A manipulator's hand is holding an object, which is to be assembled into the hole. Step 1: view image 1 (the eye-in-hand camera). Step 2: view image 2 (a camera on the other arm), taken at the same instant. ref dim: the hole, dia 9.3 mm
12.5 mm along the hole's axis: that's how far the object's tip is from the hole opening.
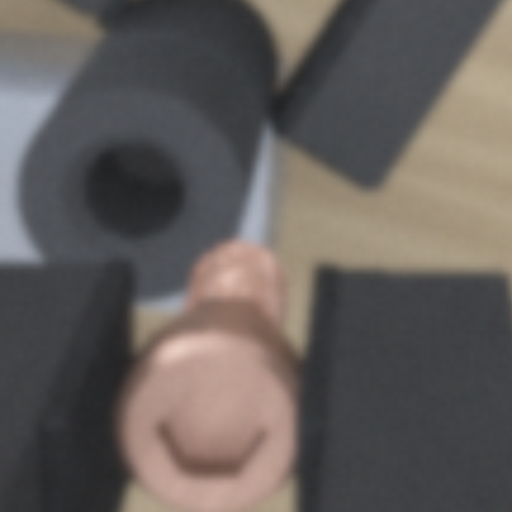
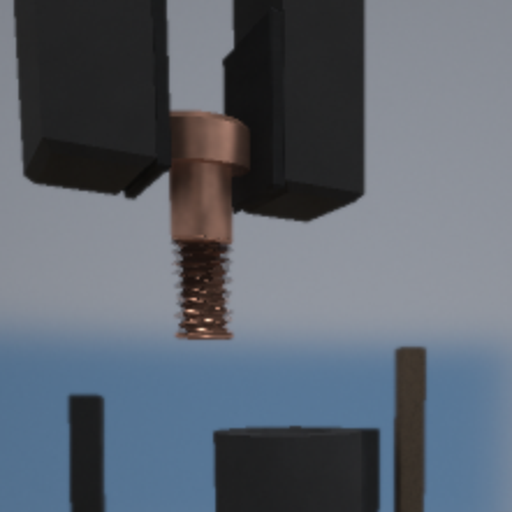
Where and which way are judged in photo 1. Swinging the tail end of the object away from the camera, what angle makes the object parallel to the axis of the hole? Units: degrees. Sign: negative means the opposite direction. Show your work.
If it were straight, the object would be seen about 27° from end-on
It's seen about 20° from end-on
Its tail end leans 27 - 20 = 7° toward the camera, so its tip points away from the camera
Answer: 7
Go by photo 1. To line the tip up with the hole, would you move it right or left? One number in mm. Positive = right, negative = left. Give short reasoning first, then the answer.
Tip at (239, 286), hole at (131, 198)
Gap along the axis ≈ 12.5 mm
Pushed straight in, it lands at (254, 223)
Its miss has a component of 124.9 px right
Scale that way ≈ 11.14 px/mm
Offset = 124.9 / 11.14 = 11.2 mm
Answer: -11.2
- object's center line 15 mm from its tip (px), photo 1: (225, 360)
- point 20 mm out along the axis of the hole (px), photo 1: (83, 301)
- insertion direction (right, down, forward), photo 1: [-0.01, -0.26, 0.97]
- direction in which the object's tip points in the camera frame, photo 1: [-0.05, -0.15, 0.99]
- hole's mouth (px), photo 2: (288, 430)
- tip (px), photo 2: (204, 338)
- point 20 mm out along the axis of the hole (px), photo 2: (286, 284)
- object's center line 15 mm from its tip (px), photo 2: (201, 218)
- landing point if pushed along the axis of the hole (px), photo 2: (207, 432)
